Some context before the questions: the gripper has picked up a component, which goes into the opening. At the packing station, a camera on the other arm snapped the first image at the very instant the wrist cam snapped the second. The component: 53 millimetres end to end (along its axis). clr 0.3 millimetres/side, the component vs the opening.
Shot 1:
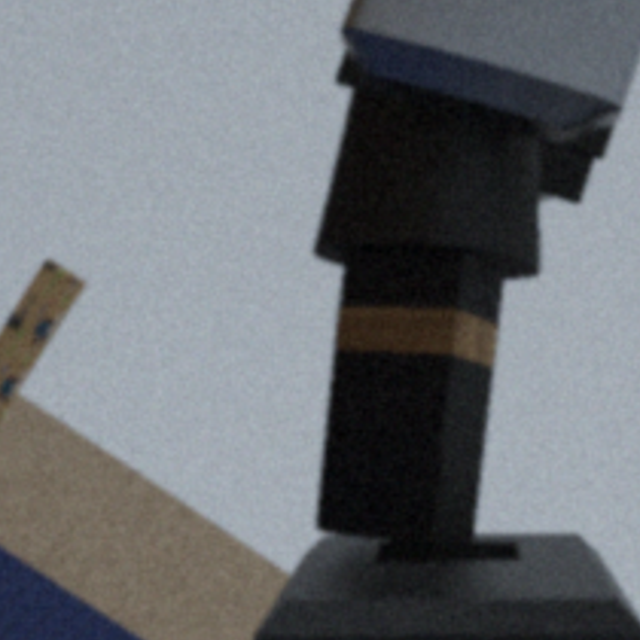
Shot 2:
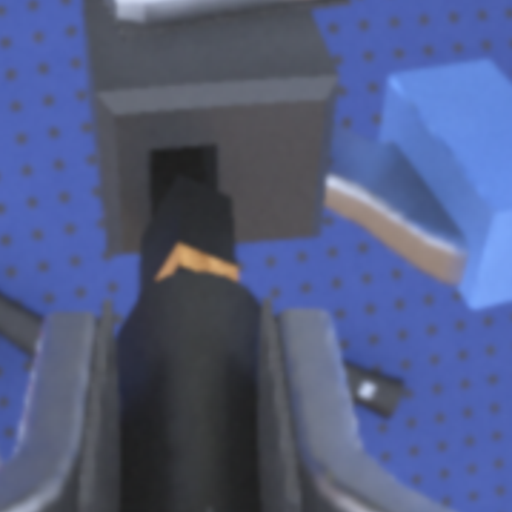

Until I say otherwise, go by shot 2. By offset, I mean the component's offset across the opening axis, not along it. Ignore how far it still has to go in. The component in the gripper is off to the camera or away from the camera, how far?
Away from the camera, 3.2 mm.
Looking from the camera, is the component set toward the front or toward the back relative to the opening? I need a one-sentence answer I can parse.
It is set toward the back.
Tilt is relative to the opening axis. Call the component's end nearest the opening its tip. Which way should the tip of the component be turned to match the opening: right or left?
Left
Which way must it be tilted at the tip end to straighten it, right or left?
left
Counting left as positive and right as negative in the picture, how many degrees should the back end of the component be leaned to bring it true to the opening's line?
-6°
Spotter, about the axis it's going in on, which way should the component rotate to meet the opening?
Counterclockwise
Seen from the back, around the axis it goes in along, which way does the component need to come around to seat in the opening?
Counterclockwise
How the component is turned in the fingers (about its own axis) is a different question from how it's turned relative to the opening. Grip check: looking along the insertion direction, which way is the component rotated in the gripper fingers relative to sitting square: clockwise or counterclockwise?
Clockwise
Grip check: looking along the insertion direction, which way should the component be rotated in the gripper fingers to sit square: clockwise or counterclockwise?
Counterclockwise
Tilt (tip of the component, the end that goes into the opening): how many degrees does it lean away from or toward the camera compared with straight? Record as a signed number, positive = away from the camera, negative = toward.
8°
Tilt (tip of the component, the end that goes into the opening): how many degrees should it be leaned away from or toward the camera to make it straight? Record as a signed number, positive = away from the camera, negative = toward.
-8°
